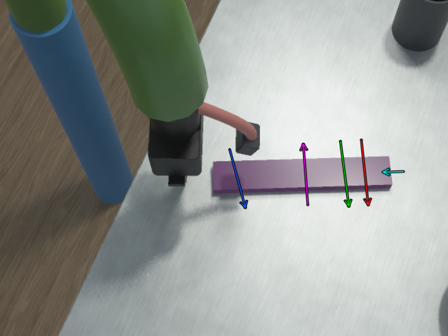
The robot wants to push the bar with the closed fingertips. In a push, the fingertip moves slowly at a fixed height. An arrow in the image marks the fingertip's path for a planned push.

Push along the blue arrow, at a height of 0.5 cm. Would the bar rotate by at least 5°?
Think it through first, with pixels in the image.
The push goes from [229, 149] to [245, 207].
In the image, it goes mostly down.
The center of mass is at [301, 174].
The push's line passes left of the center of mass.
Pushing down, left of the center of mass, turns it counterclockwise.
Answer: Yes
